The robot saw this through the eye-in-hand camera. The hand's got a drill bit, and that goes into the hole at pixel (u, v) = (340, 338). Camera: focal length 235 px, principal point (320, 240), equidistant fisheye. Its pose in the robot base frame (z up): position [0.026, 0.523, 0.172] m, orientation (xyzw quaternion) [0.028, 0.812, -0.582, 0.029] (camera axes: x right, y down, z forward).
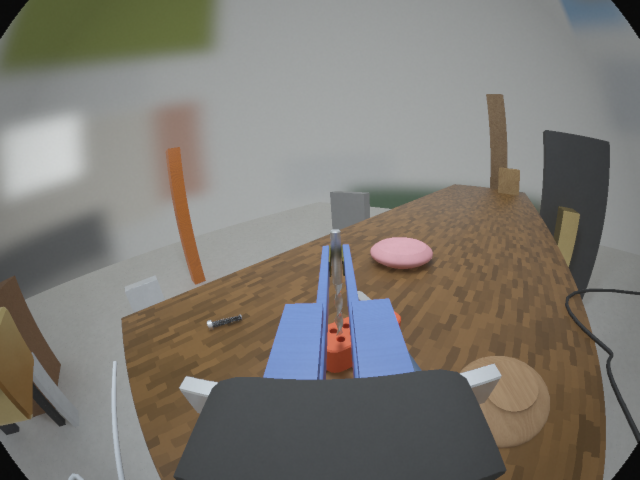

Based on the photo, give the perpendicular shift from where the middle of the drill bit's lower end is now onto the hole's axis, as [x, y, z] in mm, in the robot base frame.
[-1.4, -5.5, 0.0]
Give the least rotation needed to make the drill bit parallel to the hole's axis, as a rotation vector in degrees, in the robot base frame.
[-1, 1, 0]
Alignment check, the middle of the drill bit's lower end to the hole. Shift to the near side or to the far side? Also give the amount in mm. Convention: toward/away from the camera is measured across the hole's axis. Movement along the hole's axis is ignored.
6 mm to the far side
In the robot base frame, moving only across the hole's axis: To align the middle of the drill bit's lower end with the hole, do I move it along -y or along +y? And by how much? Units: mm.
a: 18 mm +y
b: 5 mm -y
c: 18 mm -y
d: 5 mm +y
b
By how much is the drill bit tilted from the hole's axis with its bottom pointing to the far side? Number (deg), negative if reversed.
-0.6
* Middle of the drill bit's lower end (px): (339, 333)
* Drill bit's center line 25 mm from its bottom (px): (338, 309)
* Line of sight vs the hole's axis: 46.9 degrees
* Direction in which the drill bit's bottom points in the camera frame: [0.07, 0.95, 0.31]
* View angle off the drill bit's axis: 48.8 degrees
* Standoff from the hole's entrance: 11 mm
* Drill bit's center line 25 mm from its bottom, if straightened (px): (338, 309)
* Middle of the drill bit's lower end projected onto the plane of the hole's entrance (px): (339, 343)
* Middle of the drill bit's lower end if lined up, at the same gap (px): (340, 329)
